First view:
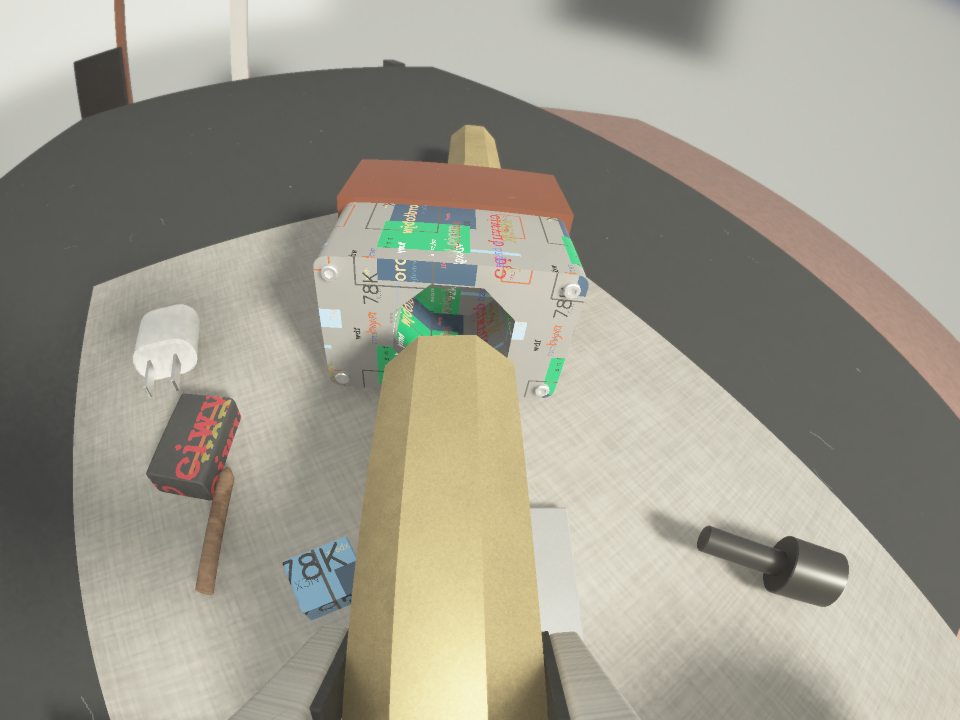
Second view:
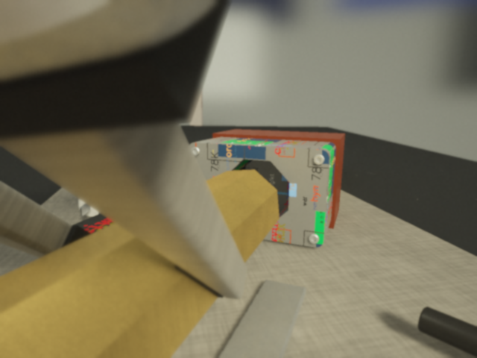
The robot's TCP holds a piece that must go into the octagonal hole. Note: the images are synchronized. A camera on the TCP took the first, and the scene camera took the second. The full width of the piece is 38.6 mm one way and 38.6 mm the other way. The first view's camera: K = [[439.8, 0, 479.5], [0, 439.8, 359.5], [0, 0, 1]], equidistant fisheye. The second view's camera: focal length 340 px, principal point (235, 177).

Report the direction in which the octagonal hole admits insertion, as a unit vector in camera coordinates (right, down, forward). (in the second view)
[0.36, -0.20, 0.91]
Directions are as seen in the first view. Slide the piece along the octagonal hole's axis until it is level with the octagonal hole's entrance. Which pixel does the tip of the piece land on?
(451, 338)
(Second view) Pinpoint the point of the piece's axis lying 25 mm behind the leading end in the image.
(227, 217)
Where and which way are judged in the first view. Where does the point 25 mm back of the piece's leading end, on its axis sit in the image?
(448, 446)
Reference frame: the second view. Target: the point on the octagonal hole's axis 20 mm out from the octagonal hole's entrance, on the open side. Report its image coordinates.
(244, 201)
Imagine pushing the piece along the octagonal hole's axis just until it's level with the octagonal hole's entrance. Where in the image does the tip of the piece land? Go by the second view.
(255, 195)
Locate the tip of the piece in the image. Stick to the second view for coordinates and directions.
(244, 204)
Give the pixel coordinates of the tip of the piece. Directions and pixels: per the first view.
(450, 380)
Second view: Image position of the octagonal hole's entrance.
(255, 193)
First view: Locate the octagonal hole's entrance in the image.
(452, 335)
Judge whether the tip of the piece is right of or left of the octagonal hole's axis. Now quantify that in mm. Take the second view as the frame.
0.1 mm left
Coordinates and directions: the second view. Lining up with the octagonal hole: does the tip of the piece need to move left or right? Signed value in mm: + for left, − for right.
-0.1
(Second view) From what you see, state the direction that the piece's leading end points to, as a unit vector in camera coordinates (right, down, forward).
[0.36, -0.20, 0.91]
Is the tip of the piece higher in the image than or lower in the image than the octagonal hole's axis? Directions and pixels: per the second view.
Lower
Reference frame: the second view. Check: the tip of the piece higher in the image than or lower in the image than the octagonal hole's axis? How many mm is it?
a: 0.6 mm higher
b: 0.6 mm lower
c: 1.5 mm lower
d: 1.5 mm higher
c
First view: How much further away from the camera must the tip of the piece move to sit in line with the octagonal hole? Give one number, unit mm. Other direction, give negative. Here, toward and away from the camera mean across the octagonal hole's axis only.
-1.5
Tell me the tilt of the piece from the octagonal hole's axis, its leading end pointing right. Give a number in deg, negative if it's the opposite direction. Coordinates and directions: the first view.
0
